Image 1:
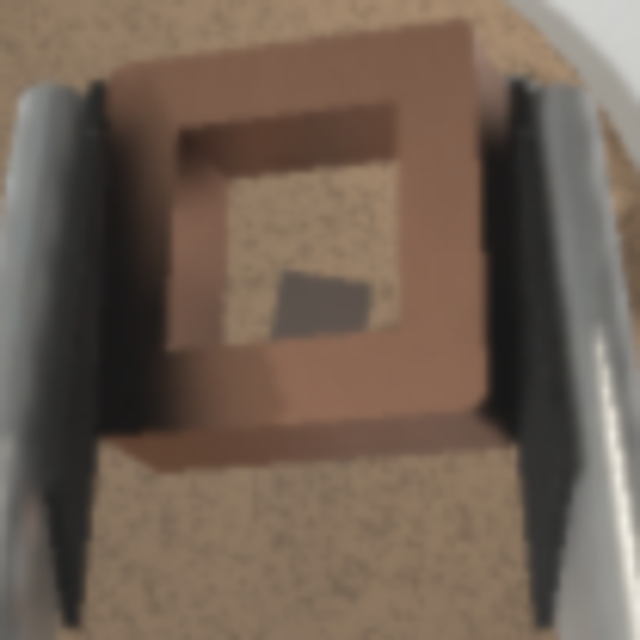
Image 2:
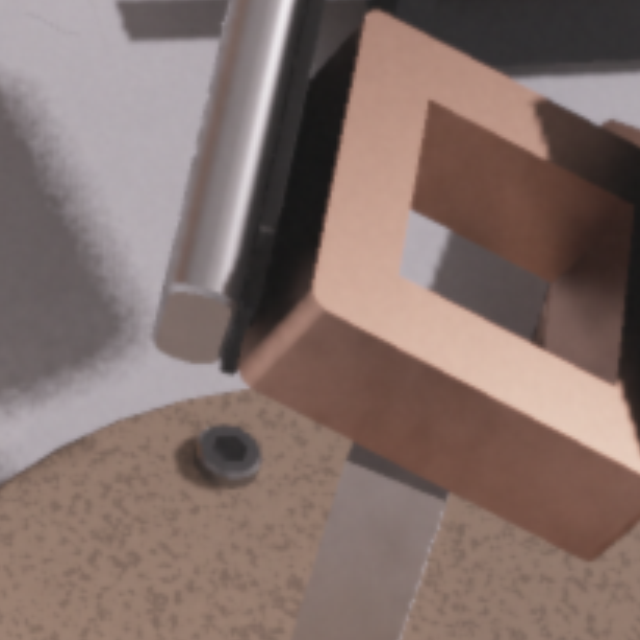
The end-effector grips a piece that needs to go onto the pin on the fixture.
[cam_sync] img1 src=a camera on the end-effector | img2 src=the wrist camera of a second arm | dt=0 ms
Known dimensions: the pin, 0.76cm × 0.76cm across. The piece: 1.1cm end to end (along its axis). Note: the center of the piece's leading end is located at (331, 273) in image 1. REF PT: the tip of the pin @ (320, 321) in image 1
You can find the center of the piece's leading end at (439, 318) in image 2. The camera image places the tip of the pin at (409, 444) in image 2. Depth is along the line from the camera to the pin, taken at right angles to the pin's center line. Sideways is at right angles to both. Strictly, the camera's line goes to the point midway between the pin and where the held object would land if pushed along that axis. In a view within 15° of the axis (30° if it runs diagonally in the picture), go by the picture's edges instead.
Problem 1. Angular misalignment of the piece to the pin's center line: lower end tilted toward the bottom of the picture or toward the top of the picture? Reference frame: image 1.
Down
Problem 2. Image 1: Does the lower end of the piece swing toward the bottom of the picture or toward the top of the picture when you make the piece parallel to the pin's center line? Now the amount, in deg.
4° up
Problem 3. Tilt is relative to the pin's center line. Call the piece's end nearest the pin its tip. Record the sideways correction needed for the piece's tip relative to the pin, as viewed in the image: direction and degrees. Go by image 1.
Left, 19°
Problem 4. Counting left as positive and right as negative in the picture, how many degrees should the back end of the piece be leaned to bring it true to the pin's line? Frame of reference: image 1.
-19°
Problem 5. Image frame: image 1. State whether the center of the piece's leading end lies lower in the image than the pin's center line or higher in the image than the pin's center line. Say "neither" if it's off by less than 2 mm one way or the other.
neither
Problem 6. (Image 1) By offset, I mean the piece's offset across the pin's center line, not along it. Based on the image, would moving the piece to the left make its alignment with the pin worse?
No
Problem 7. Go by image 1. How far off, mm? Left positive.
-1 mm
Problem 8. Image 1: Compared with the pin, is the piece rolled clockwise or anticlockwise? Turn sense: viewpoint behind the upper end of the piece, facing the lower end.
Anticlockwise
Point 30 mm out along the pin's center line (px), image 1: (322, 210)
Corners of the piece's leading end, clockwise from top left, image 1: (163, 120), (509, 76), (524, 449), (146, 476)
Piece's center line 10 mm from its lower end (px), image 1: (287, 227)
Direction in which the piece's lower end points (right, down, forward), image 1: [0.32, 0.45, 0.84]
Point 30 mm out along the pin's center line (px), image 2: (500, 160)
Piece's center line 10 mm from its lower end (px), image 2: (513, 245)
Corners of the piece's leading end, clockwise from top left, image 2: (295, 87), (627, 260), (595, 570), (232, 382)
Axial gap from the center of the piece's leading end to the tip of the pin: 14 mm
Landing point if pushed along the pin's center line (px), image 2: (399, 443)
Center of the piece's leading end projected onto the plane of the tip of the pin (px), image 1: (329, 318)
